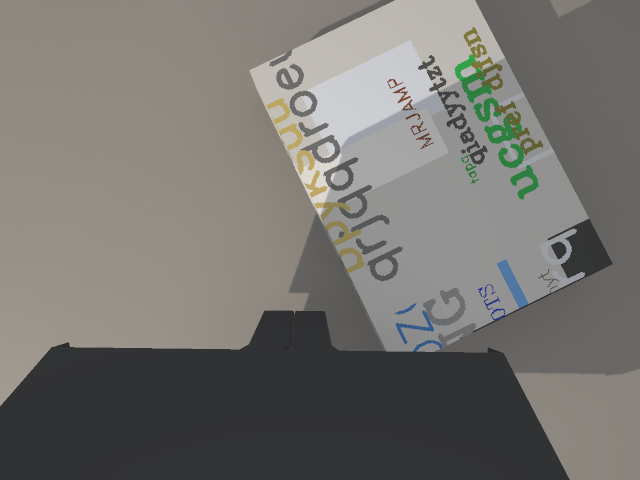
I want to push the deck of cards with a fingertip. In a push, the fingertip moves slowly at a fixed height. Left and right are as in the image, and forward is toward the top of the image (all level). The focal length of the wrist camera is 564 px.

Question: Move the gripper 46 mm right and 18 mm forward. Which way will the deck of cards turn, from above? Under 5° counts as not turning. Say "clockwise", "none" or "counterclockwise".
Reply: counterclockwise
